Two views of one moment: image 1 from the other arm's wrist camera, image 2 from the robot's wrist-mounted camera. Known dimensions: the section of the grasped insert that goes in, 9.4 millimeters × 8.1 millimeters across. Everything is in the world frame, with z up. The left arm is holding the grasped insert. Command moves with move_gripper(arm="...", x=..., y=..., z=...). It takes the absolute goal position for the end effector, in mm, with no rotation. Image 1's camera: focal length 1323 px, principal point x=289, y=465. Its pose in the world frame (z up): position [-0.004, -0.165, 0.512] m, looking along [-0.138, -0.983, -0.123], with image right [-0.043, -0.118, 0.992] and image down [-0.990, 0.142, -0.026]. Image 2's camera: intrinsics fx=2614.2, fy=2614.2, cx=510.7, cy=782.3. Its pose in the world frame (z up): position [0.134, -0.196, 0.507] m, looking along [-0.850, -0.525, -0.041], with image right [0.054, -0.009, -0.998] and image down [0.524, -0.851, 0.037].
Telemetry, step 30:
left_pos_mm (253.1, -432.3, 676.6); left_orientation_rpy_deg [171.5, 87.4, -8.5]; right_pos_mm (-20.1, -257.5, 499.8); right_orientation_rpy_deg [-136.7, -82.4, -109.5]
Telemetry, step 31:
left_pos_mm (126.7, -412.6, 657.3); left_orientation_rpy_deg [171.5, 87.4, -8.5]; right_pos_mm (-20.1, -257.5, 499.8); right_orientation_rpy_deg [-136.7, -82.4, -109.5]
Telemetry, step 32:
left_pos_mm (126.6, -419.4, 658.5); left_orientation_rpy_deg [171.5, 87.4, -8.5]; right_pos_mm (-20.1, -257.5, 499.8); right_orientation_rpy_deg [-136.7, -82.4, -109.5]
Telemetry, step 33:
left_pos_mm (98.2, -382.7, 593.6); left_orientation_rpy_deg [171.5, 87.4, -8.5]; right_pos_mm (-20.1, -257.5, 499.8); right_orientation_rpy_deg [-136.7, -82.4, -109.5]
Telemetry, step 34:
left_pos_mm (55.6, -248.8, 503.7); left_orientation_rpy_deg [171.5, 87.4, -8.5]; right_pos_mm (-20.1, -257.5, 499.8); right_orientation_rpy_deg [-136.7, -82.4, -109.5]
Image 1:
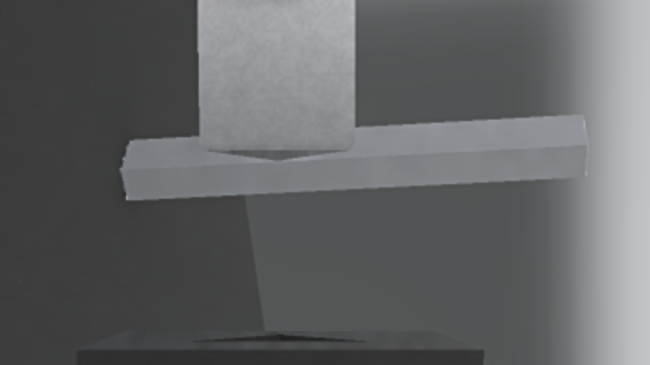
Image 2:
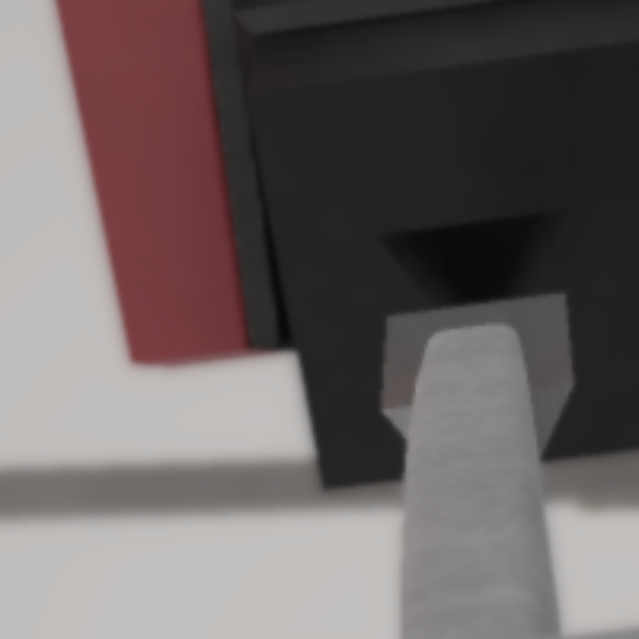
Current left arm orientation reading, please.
[171.5, 87.4, -8.5]
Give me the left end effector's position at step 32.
(126.6, -419.4, 658.5)
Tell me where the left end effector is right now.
(55.6, -248.8, 503.7)
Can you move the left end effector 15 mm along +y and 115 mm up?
move_gripper(arm="left", x=55.6, y=-233.8, z=618.7)
